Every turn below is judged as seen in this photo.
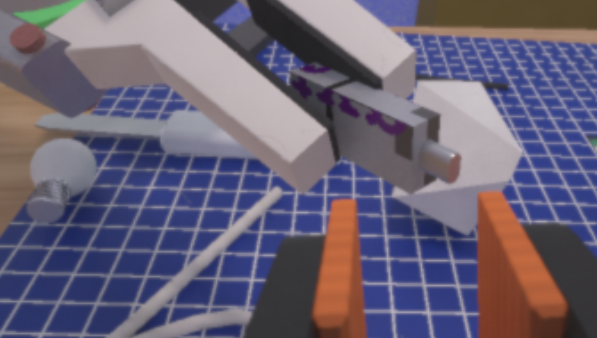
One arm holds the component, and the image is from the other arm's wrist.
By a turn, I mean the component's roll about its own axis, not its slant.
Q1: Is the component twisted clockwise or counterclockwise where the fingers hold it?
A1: clockwise
